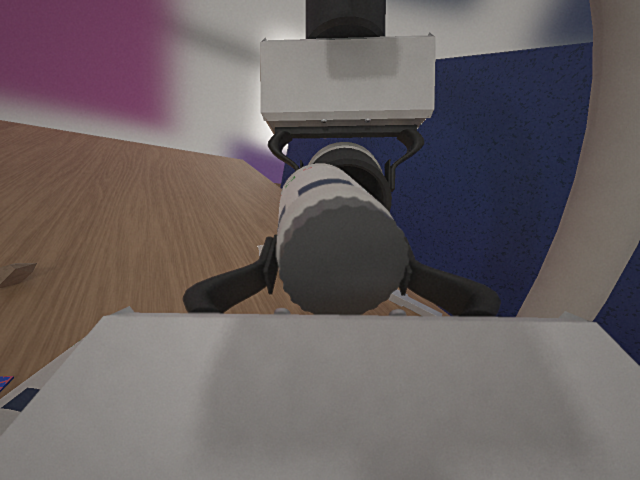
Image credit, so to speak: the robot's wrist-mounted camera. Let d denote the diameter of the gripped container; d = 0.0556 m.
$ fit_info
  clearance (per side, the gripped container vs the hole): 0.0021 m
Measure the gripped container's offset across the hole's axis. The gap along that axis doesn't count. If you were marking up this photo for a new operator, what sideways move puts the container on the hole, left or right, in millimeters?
Right, 20.1 mm
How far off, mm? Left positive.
20.1 mm
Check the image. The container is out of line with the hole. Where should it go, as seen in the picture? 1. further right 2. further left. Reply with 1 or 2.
1
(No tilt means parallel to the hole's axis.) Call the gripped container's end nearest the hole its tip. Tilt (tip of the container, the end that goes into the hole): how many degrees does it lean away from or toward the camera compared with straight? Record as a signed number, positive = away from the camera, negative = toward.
5°
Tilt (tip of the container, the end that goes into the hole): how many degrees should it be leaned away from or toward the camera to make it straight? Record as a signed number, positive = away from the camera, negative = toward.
-5°
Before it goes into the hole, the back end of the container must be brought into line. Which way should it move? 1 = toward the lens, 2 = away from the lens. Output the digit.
2
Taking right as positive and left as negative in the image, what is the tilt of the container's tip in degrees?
-9°
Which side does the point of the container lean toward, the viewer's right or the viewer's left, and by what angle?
The viewer's left, 9°
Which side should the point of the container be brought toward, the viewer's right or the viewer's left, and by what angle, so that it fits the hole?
The viewer's right, 9°
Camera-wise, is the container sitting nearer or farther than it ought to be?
nearer
